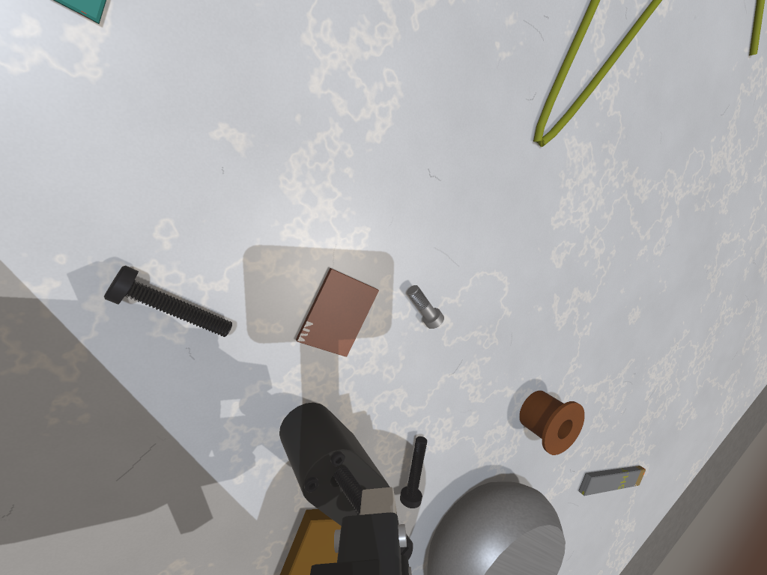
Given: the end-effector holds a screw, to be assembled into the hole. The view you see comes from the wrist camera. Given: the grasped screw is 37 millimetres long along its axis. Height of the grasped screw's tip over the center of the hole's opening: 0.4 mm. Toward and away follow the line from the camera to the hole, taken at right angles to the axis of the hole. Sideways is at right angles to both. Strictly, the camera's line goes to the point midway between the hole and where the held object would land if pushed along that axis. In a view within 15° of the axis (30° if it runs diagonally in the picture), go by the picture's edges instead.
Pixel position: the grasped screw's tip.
(340, 472)

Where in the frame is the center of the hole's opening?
(338, 479)

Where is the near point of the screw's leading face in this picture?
(338, 467)

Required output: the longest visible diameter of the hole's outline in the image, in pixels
18

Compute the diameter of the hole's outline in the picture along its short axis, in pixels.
12

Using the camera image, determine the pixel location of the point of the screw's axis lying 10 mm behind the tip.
(353, 492)

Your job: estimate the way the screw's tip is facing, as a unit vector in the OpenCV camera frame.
[-0.54, -0.29, 0.79]

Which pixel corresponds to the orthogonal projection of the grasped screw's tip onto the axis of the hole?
(338, 480)

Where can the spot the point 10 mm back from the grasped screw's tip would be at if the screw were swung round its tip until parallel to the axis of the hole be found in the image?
(351, 492)

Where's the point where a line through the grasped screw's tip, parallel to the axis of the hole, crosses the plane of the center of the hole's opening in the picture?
(340, 472)

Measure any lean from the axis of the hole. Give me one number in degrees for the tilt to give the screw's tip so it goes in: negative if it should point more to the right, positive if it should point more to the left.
-3.5°

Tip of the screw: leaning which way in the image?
Left

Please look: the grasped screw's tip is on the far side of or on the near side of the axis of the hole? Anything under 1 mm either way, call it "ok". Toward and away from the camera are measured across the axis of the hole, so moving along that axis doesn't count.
Near side

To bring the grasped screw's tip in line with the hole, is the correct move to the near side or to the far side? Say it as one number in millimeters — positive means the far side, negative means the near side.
2.4

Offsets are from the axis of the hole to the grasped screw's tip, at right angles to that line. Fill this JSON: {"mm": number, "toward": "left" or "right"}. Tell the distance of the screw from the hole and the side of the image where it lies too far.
{"mm": 1.9, "toward": "right"}

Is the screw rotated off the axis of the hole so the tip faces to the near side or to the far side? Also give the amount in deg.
3.6 degrees to the near side

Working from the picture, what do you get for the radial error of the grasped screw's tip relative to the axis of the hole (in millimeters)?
3.1
